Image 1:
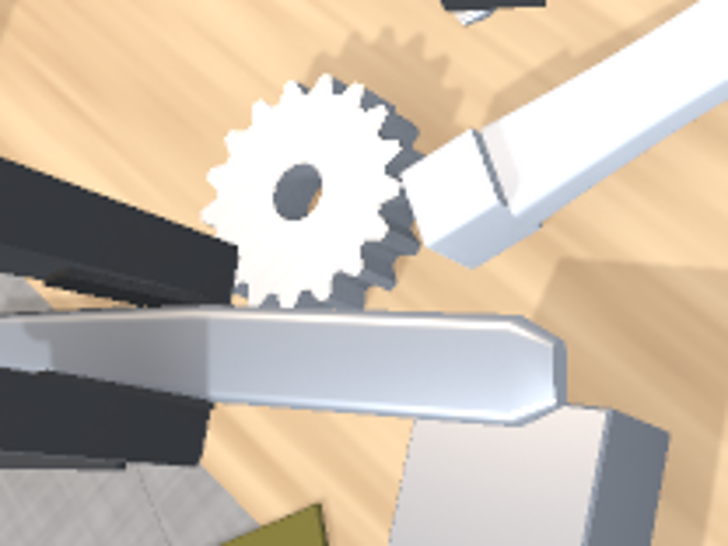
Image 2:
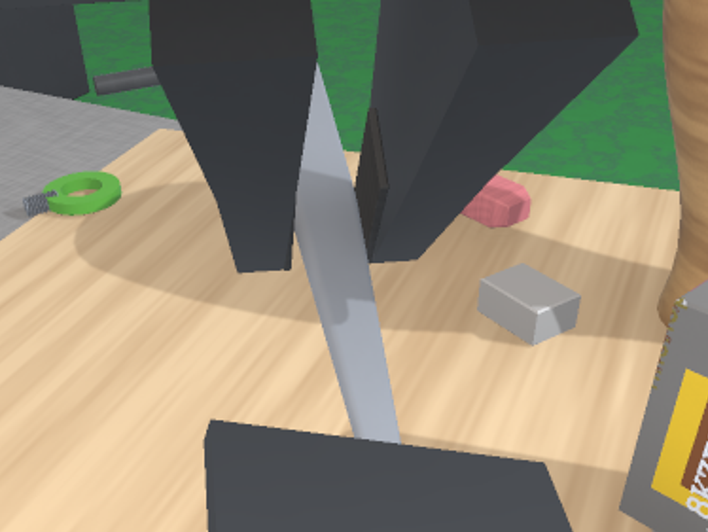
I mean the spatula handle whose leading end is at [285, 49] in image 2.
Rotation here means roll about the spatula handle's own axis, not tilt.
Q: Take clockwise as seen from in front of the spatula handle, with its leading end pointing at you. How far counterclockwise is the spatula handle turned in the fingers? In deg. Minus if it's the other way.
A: 17
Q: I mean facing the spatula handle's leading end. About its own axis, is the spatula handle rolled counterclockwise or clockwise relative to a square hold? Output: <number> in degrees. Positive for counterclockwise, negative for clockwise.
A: 17
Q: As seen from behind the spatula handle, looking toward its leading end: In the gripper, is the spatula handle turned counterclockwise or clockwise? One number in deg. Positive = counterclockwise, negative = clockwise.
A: -17
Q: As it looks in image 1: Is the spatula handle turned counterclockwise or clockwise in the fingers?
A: Counterclockwise
